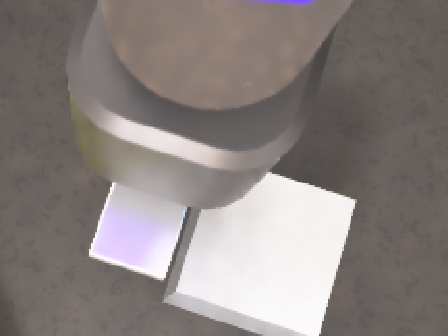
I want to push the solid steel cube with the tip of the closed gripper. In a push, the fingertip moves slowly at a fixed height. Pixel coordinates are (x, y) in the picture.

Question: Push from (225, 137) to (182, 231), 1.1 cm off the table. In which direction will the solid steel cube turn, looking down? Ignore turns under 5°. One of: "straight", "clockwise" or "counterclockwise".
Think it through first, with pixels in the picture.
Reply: In the picture, it goes mostly down.
The center of mass is at (251, 255). Projected to the push's height, it's at (243, 259).
The push's line passes left of the center of mass.
Pushing down, left of the center of mass, turns it counterclockwise.
Answer: counterclockwise
